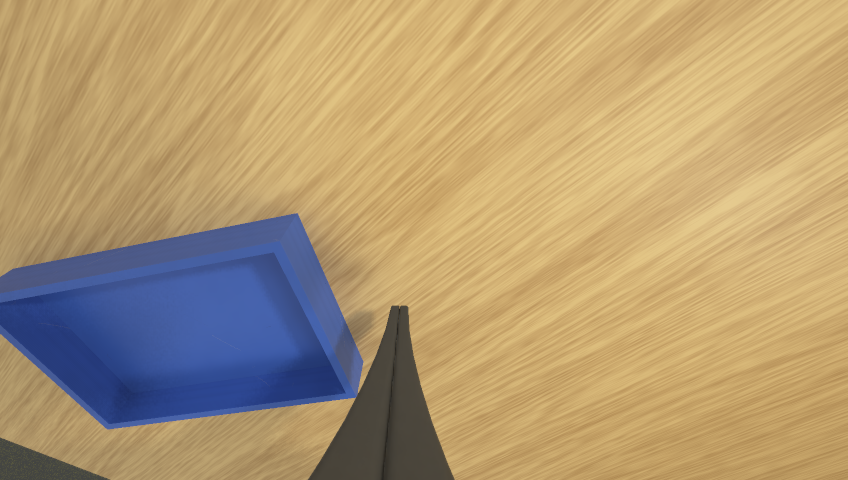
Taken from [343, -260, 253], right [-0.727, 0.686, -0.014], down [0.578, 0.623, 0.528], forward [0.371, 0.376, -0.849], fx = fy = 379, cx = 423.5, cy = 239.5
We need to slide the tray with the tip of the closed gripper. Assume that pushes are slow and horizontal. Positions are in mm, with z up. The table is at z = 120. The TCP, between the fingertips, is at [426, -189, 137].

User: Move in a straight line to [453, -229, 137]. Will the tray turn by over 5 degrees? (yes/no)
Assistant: yes

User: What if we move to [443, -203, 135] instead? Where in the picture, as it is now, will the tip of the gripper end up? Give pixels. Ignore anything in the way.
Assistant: [347, 313]

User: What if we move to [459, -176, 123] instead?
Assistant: [371, 343]

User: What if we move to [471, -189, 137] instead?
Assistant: [329, 364]

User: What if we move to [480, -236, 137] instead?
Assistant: [227, 317]

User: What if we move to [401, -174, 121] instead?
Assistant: [468, 279]
